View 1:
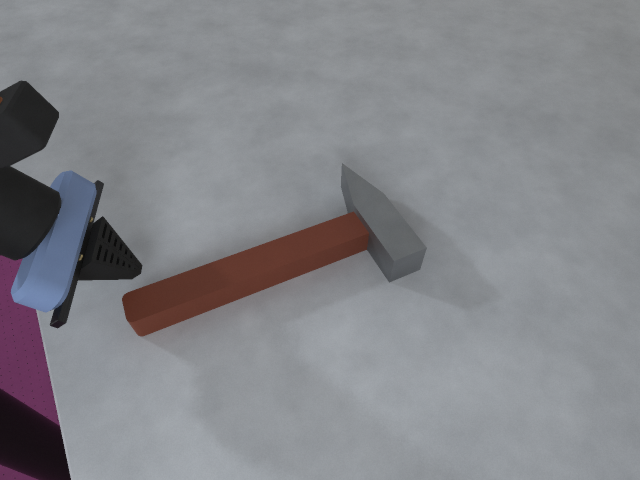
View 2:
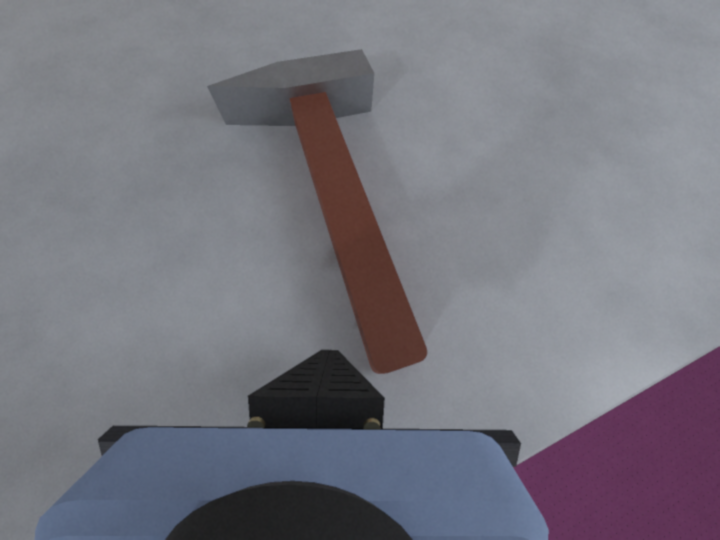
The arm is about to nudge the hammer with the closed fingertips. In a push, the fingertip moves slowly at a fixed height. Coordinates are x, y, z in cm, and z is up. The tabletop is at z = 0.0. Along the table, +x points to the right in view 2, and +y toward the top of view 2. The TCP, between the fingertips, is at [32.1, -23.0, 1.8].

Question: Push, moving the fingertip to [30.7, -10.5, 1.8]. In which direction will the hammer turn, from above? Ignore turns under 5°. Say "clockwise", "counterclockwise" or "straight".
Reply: counterclockwise
